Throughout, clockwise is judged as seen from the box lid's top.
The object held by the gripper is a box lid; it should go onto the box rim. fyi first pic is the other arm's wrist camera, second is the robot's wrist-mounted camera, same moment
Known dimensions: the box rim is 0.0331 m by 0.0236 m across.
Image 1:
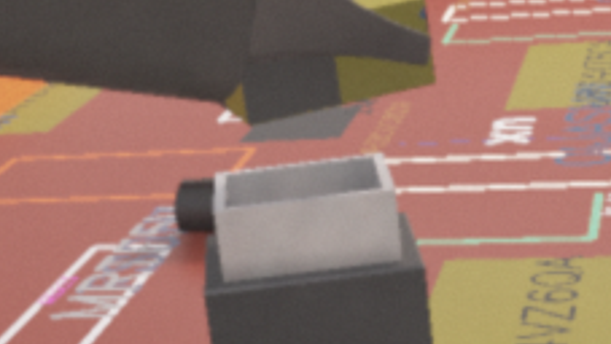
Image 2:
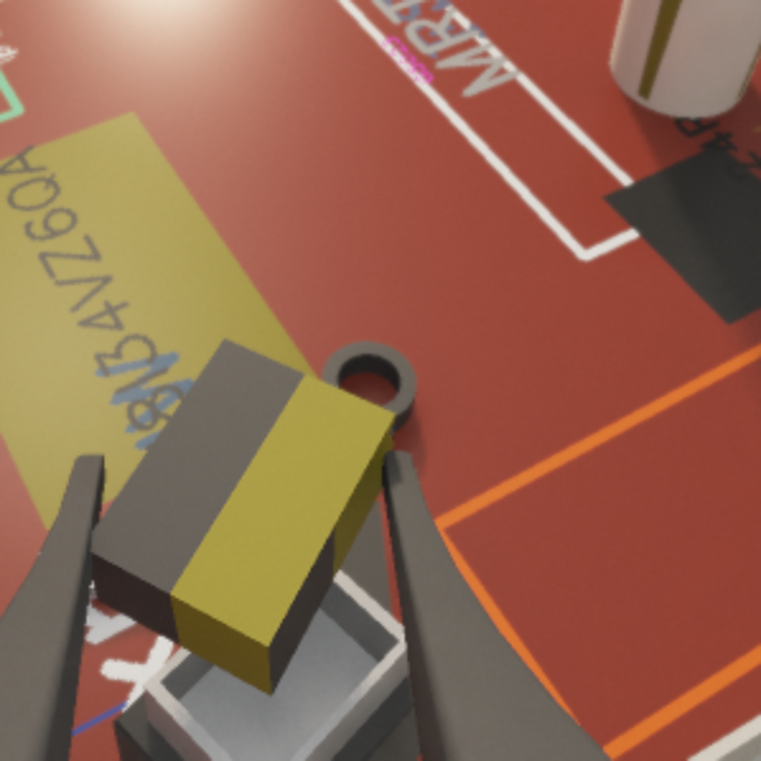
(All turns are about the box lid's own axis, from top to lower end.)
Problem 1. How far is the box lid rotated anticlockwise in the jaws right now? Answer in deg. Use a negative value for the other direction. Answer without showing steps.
-29.8
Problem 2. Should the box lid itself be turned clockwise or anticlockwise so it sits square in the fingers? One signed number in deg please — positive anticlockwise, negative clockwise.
29.8
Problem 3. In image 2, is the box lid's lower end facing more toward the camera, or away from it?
Away
